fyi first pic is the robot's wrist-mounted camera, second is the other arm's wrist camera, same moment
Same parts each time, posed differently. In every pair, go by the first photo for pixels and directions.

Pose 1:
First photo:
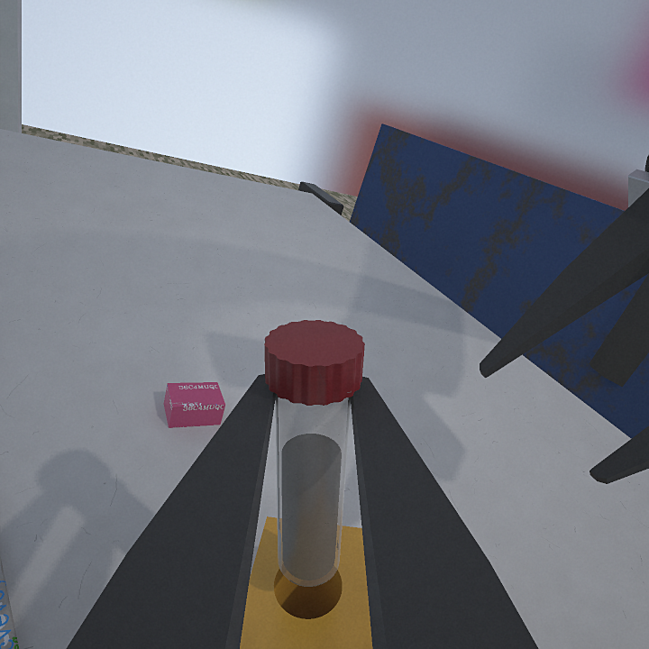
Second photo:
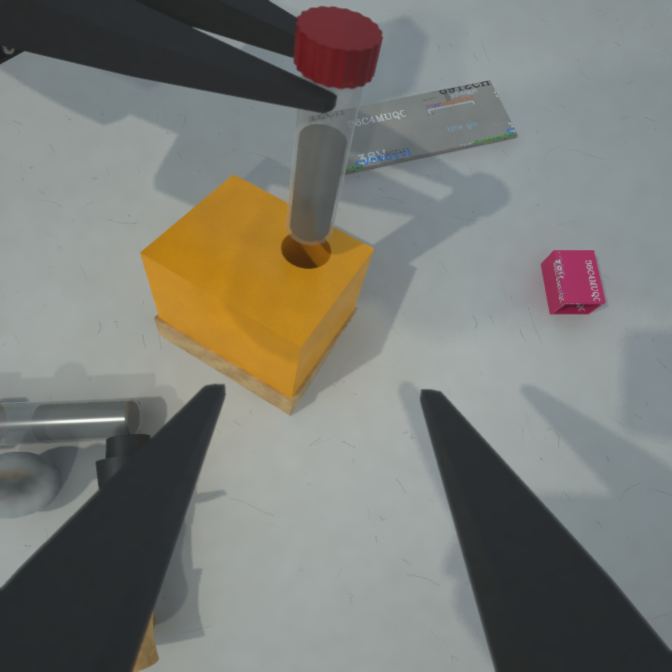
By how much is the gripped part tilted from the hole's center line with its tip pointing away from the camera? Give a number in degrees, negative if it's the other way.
0
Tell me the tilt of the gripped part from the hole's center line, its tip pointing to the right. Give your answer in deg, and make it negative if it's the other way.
0
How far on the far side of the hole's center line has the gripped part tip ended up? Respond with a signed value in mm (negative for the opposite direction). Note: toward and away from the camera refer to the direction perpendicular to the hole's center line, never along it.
0
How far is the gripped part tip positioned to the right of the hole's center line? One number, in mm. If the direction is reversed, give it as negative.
0

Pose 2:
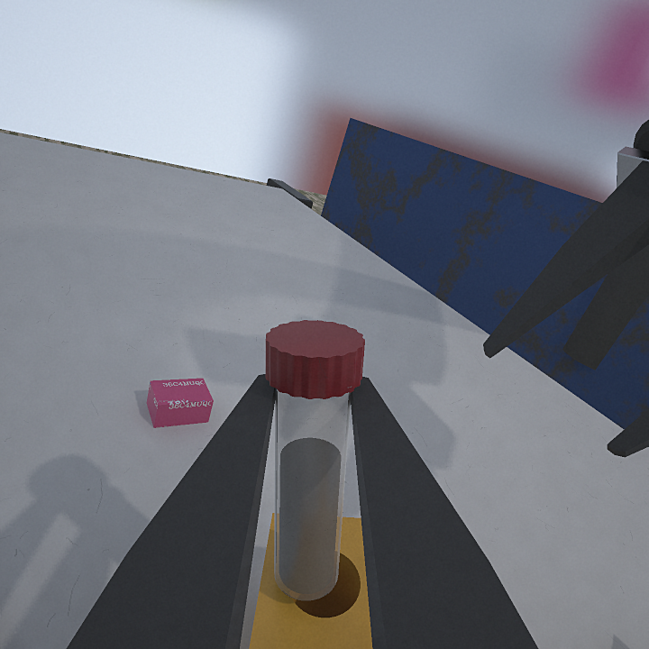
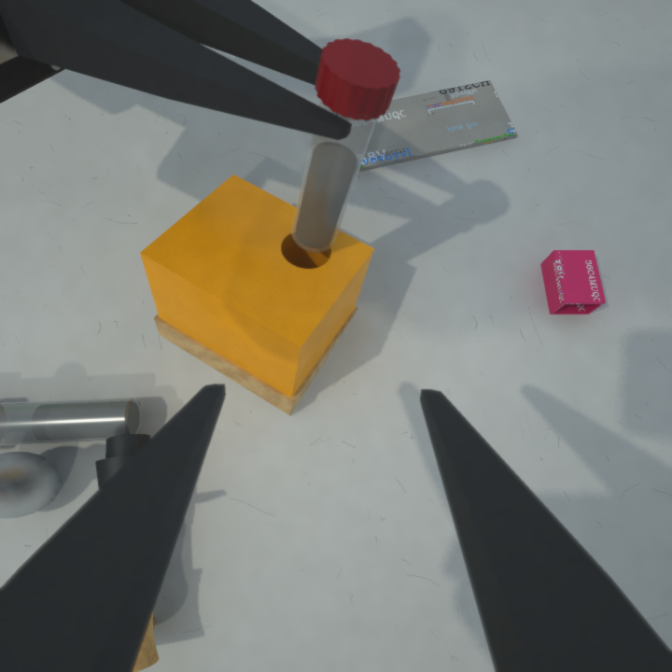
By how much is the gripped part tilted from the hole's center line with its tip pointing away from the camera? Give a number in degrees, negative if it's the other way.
-5
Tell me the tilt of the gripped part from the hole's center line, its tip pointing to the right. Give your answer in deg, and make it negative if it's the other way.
0
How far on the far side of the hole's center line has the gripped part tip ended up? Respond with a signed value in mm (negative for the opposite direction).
0
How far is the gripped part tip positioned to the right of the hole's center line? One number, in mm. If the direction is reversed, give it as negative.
-6

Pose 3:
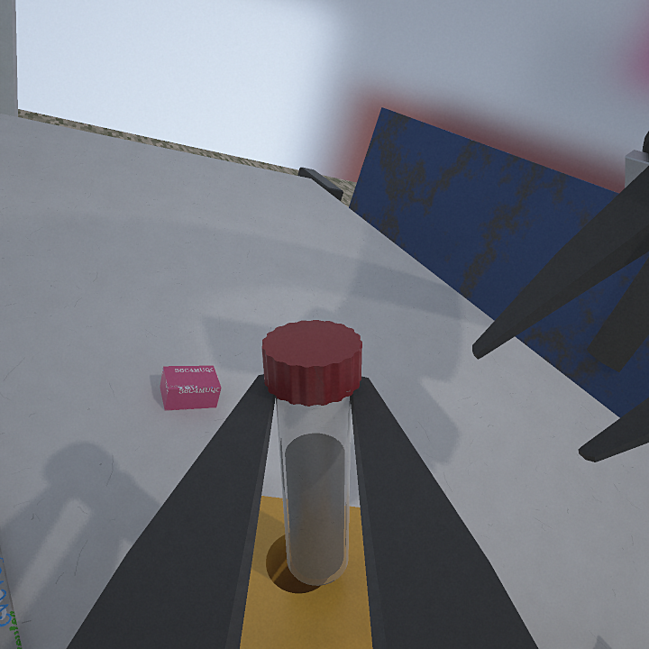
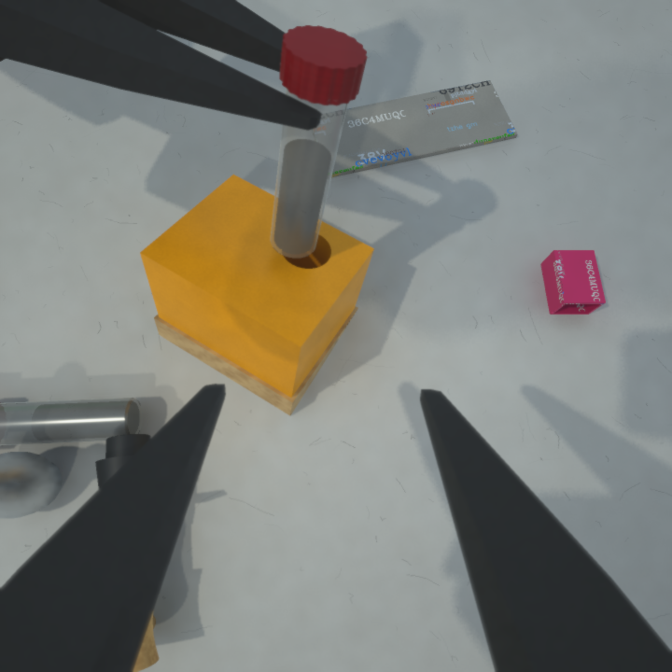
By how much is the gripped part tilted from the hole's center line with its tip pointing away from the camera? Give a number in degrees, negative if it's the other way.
-1
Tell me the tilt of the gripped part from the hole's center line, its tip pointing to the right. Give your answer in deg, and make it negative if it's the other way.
3
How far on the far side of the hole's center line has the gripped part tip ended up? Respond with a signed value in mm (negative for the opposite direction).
-4
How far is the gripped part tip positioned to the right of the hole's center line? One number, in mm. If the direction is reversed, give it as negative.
6

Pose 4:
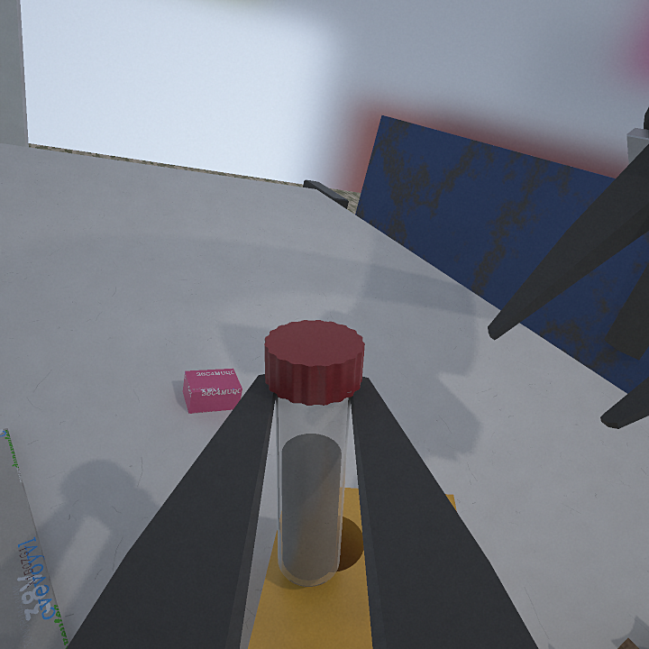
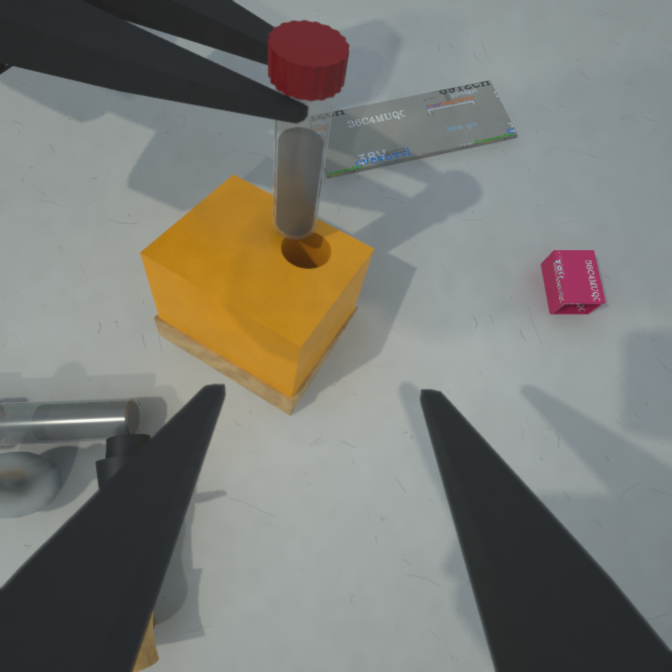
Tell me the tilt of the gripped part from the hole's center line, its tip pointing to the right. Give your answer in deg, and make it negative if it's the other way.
-4
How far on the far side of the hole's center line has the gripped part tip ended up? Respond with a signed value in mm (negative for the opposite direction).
-9
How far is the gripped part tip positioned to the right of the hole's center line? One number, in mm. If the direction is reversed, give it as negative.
-8
